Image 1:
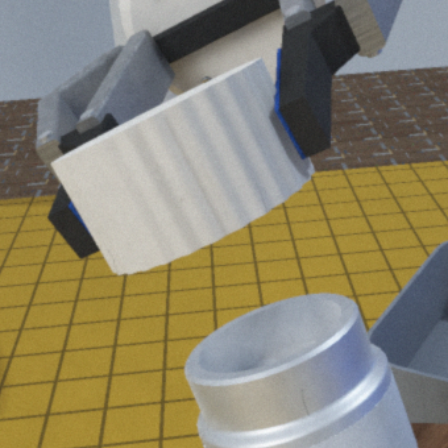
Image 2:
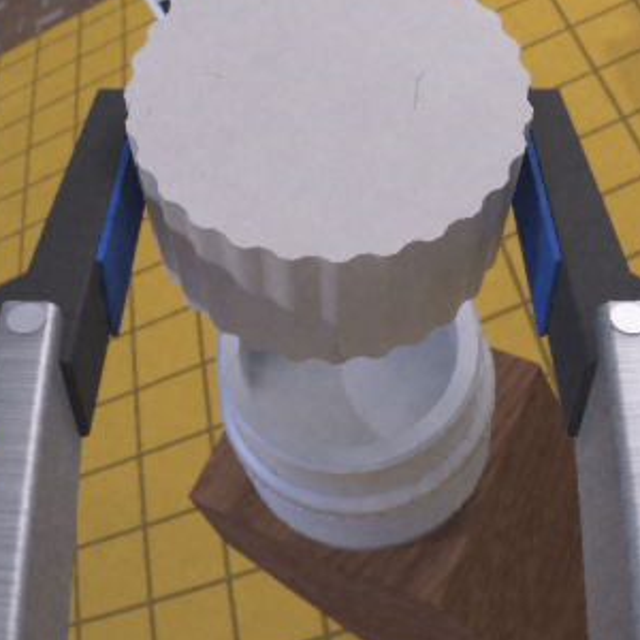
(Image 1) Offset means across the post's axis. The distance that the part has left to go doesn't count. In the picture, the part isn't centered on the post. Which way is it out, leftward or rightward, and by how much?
Leftward, 2.4 mm

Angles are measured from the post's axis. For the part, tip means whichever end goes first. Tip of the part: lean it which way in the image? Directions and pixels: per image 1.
Left

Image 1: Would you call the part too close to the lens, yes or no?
Yes

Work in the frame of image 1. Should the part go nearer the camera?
No
